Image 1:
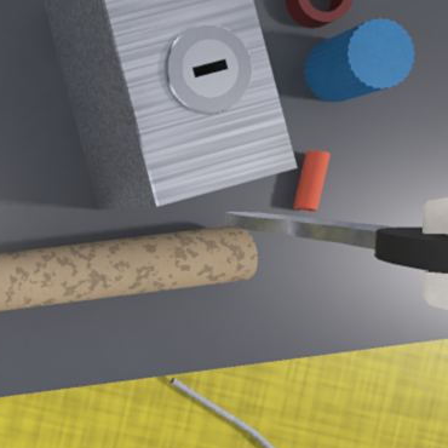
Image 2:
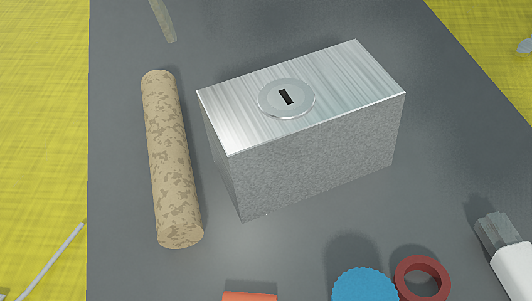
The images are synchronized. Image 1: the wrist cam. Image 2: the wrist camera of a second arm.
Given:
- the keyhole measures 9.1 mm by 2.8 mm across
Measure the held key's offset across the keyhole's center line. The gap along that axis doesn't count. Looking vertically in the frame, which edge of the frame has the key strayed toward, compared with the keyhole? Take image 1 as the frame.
The bottom edge
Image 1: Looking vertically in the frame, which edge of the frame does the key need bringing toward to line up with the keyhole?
The top edge
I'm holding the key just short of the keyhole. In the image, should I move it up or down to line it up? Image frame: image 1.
up
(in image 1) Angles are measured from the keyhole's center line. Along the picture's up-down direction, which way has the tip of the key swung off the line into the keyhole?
Upward
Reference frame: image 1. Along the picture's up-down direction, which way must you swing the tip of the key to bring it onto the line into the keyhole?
Downward
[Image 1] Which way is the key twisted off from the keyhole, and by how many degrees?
Clockwise, 15°
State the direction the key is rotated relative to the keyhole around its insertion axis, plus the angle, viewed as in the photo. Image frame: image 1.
clockwise, 15°
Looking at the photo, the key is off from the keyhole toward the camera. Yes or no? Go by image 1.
Yes
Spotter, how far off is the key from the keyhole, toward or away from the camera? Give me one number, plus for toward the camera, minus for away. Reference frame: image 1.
+20.9 mm
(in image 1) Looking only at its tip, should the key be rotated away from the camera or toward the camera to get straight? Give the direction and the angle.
Away from the camera, 7°
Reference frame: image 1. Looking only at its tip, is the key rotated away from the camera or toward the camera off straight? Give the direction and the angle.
Toward the camera, 7°
